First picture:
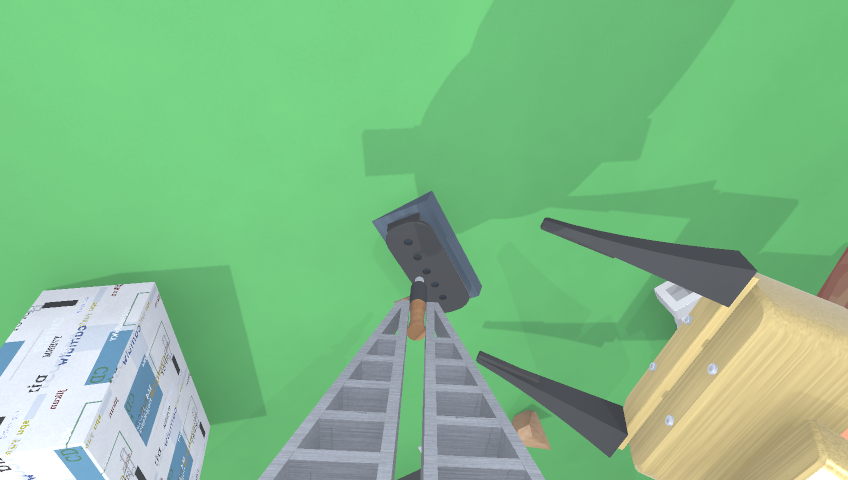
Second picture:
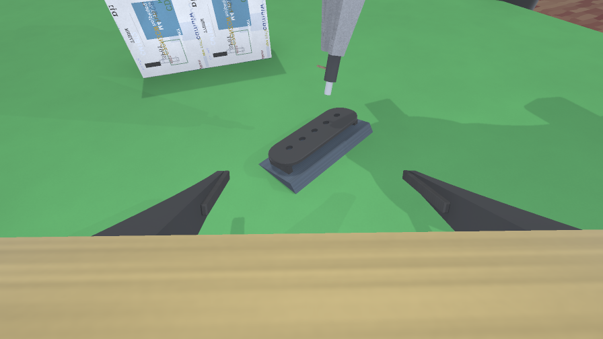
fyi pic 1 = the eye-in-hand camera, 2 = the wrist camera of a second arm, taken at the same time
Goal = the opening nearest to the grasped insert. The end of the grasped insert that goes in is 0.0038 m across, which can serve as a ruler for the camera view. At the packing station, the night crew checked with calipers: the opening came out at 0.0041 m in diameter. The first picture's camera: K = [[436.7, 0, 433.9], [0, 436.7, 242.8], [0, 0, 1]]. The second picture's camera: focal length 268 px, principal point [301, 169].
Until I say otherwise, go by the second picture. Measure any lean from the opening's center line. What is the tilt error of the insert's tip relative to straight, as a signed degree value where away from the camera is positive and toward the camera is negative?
-9.4°

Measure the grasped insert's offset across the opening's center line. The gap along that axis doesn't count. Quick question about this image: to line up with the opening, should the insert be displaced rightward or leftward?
It should be displaced leftward.

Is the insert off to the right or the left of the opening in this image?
The right

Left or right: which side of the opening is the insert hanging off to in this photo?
right

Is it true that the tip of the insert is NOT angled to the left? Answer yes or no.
no
